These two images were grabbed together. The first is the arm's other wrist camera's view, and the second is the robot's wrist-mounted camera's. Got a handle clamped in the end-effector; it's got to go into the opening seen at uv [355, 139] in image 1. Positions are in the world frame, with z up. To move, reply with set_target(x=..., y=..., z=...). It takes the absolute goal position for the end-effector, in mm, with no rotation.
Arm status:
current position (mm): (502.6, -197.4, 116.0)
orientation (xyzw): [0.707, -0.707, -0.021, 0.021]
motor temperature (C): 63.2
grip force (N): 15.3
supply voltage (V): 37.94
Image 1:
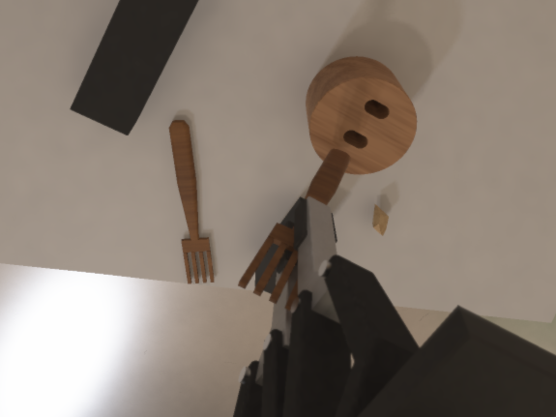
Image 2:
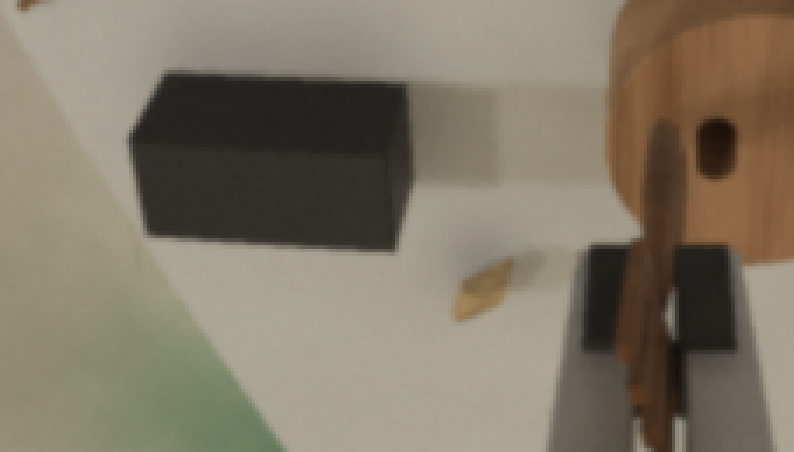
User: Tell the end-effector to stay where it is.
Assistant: set_target(x=502.6, y=-197.4, z=116.0)
